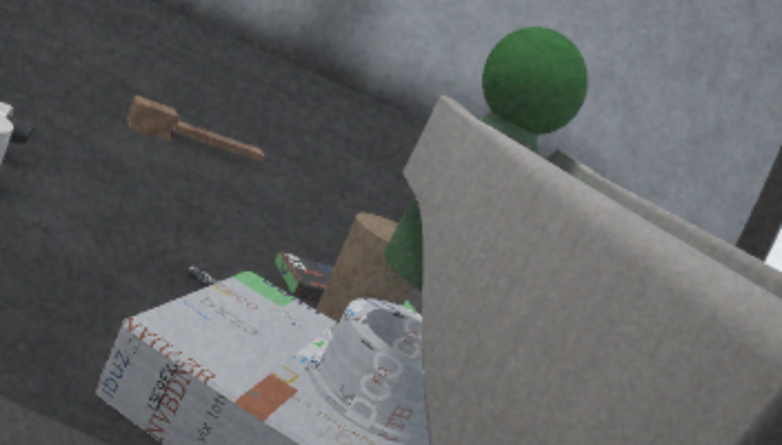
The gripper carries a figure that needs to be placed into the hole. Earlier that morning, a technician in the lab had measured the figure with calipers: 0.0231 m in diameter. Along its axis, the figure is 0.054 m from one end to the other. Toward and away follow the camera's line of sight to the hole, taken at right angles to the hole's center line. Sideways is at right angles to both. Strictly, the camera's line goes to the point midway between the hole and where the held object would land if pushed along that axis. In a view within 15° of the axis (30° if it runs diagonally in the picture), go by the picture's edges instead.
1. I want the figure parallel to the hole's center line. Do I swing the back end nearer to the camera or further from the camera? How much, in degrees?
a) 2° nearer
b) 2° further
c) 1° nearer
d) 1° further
b
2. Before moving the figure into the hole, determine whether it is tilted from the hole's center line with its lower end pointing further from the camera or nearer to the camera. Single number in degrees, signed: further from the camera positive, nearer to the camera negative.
+2
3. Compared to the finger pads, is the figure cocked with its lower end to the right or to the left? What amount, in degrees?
0°
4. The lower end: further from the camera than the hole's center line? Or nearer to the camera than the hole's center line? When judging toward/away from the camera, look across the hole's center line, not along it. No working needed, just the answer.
Nearer
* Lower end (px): (434, 278)
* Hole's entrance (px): (414, 337)
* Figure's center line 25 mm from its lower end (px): (492, 168)
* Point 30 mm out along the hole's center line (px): (475, 220)
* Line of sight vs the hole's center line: 70°
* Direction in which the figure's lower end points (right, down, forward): [-0.41, 0.90, 0.14]
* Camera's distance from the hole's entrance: 16.6 cm
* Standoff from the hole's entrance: 18.2 mm
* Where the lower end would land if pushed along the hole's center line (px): (394, 352)
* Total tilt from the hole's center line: 2°
